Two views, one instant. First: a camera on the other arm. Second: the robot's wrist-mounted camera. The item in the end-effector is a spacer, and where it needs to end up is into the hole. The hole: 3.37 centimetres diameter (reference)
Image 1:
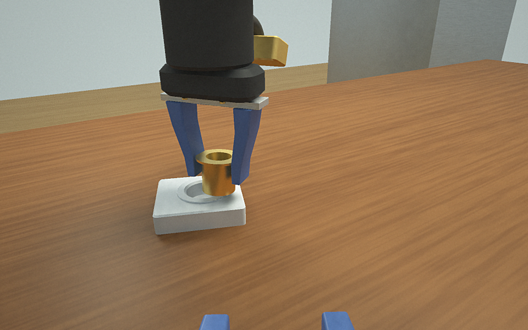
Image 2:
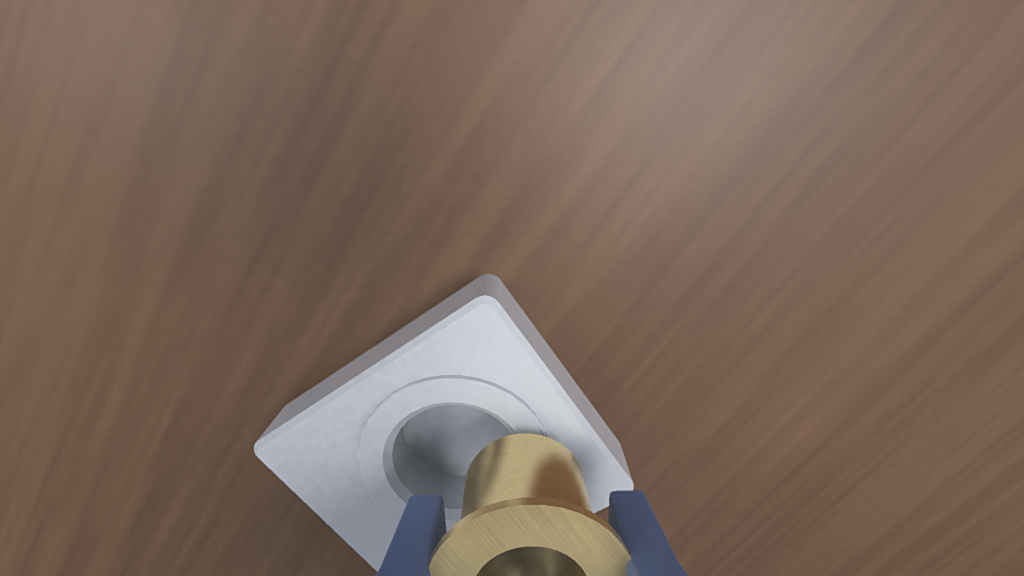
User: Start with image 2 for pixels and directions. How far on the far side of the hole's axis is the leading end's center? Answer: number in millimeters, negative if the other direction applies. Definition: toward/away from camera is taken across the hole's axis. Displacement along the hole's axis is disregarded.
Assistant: 1.6
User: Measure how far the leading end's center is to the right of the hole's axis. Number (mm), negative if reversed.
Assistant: 18.3
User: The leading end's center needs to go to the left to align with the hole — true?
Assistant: yes
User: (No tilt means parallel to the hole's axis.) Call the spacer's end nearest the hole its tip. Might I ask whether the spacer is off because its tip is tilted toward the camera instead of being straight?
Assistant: No
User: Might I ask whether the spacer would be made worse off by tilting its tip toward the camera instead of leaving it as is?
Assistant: No
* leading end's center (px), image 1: (218, 189)
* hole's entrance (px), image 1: (204, 188)
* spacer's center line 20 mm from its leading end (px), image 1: (218, 168)
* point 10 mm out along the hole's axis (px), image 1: (203, 179)
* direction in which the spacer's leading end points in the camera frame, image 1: [-0.04, 0.94, 0.34]
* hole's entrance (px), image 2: (454, 464)
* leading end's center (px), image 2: (524, 486)
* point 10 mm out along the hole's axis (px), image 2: (450, 492)
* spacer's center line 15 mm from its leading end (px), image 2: (527, 529)
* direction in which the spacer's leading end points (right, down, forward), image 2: [-0.01, -0.25, 0.97]
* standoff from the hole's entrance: 4.7 mm
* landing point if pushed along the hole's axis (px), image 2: (524, 473)
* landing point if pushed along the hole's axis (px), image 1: (219, 193)
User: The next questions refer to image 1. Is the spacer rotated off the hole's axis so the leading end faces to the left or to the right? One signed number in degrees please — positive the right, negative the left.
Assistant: -3
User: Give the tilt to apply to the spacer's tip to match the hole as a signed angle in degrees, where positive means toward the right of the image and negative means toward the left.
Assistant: +3°
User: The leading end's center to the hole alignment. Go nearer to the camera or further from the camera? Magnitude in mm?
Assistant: 12.4 mm further
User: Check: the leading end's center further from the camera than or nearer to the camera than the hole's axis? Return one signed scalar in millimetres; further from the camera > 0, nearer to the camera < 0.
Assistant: -12.4
